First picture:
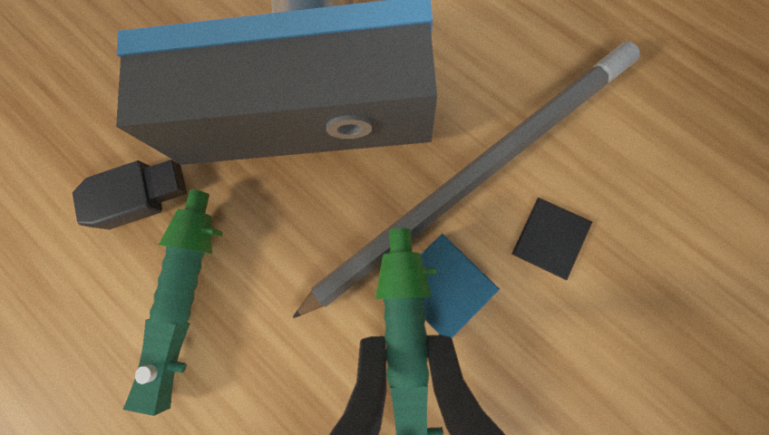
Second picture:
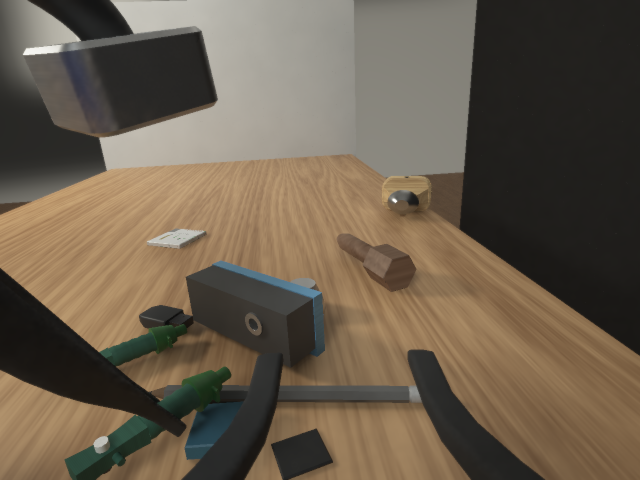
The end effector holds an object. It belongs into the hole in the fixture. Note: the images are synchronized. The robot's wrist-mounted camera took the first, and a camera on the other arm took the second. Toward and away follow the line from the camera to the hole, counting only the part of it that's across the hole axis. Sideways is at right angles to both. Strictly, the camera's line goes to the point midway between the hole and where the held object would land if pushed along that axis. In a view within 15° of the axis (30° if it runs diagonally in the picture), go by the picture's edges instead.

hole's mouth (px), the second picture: (253, 324)
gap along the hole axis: 28.5 mm
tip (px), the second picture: (227, 372)

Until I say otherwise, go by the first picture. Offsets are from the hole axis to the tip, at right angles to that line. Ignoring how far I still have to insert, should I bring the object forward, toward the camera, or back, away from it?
I should bring it forward.

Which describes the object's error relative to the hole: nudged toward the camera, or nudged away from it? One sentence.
It's nudged away from the camera.
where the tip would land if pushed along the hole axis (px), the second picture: (270, 342)
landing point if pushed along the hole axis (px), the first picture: (392, 135)
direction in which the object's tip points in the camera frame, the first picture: [-0.04, -0.98, 0.19]
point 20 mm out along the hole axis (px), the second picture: (223, 342)
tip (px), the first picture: (400, 229)
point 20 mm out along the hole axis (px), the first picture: (353, 198)
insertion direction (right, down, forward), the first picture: [-0.06, -0.98, 0.19]
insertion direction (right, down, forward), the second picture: [0.61, -0.29, 0.73]
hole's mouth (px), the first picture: (349, 129)
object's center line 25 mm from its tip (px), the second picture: (179, 404)

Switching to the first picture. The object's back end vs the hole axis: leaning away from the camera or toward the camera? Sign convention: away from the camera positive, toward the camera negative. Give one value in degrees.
0

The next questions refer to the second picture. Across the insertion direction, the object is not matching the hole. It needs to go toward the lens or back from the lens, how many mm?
Back from the lens, 5.0 mm.

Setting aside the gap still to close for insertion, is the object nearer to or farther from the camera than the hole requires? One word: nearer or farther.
nearer
